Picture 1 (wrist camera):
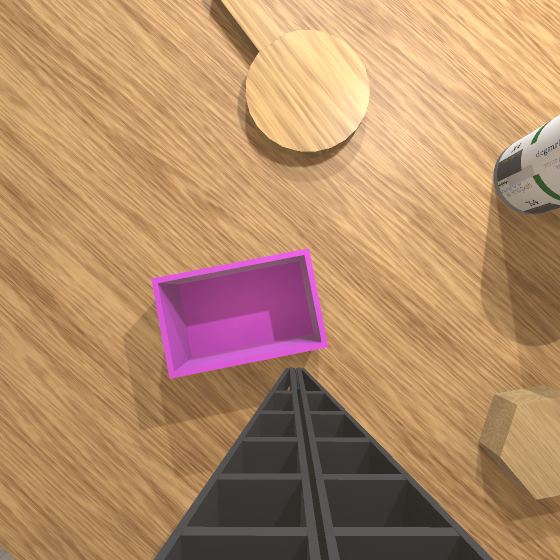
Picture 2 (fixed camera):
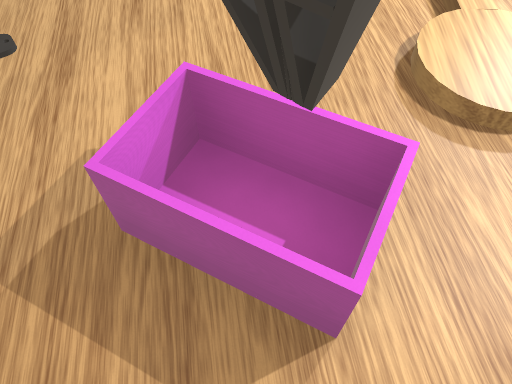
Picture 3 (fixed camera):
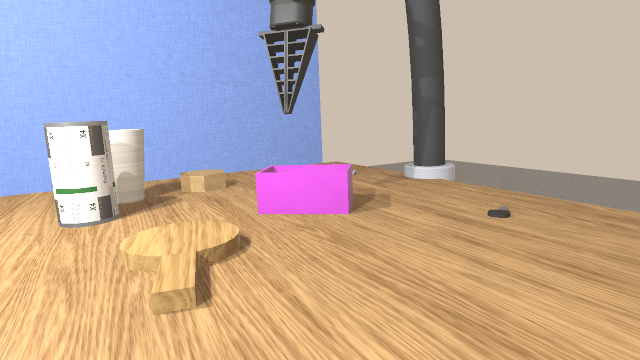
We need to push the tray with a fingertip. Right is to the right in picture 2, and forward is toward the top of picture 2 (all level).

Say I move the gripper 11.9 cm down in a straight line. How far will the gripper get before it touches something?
About 7.0 cm
